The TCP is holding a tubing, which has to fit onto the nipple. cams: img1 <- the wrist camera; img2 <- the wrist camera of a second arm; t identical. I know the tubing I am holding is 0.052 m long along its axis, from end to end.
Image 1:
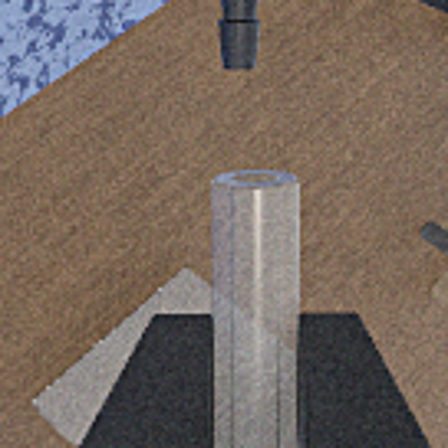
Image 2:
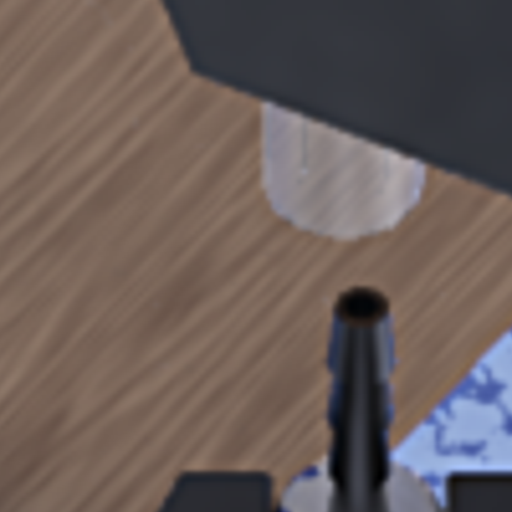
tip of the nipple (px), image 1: (239, 67)
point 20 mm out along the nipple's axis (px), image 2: (365, 56)
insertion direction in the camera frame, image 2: [-0.04, 0.81, 0.59]
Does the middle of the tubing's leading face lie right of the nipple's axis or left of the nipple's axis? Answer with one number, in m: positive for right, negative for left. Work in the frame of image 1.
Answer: 0.0018
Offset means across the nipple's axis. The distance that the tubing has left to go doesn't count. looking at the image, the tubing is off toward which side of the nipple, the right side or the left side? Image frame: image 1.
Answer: the right side
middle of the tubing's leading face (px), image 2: (342, 183)
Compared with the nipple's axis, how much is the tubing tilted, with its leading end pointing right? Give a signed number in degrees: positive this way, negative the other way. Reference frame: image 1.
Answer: 0
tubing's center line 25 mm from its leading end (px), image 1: (255, 412)
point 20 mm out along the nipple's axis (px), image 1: (237, 256)
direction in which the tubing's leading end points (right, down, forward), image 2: [-0.07, 0.79, 0.61]
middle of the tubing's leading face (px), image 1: (255, 177)
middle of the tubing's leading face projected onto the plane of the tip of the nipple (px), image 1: (256, 67)
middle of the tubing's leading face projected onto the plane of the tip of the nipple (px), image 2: (342, 323)
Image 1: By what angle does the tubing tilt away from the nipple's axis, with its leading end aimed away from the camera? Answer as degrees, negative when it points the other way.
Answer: 2
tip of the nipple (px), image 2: (361, 307)
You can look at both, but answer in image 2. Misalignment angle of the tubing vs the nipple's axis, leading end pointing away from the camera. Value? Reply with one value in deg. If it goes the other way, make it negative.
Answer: 2
